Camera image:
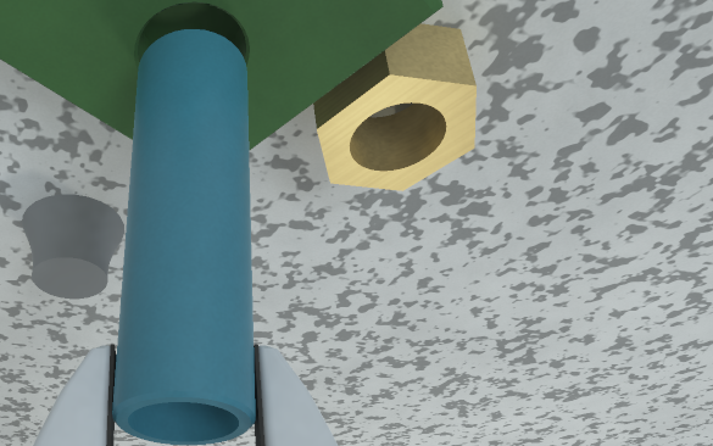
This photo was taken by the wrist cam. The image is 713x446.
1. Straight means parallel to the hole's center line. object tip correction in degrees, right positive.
-2
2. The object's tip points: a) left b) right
b
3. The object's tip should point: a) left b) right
a
